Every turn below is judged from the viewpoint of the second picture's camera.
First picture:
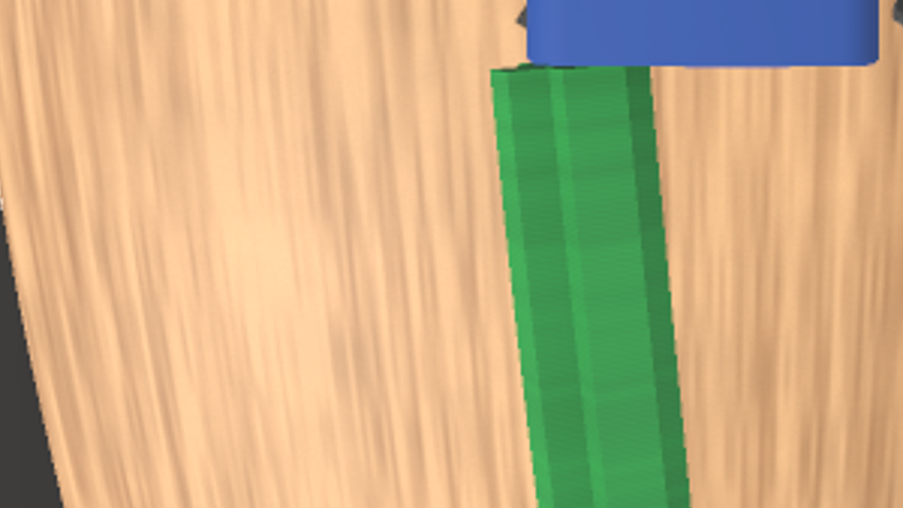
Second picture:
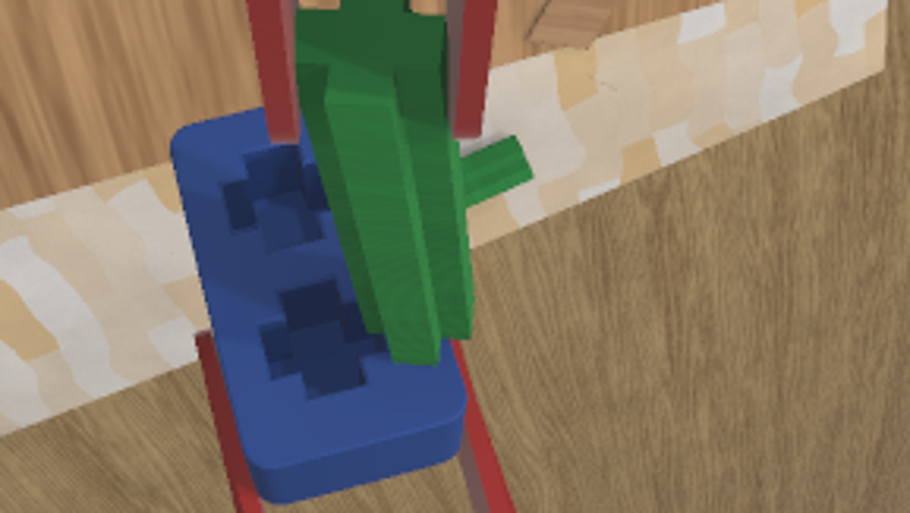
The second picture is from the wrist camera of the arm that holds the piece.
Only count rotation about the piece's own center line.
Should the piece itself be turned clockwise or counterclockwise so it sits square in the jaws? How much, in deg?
8° counterclockwise
